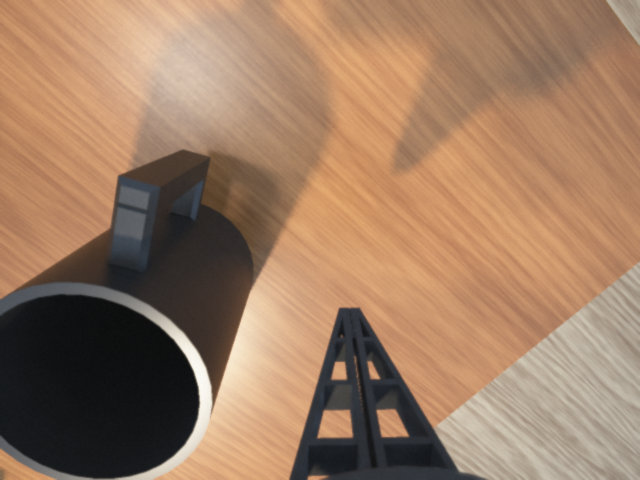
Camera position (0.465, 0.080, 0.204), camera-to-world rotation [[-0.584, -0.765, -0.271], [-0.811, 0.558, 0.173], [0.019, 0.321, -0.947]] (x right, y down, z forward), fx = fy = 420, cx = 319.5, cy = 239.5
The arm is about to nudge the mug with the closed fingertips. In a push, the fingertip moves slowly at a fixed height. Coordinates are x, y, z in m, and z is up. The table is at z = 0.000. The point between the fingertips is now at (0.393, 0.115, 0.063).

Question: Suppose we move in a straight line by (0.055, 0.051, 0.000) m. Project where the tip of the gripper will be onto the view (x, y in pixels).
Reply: (147, 282)

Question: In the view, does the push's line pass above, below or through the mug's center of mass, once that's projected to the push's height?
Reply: Above it

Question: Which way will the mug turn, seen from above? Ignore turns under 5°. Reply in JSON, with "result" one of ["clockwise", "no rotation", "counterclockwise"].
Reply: {"result": "counterclockwise"}

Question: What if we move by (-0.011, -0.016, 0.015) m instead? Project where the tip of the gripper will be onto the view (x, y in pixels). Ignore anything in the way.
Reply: (409, 334)

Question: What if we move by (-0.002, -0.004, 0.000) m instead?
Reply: (360, 314)
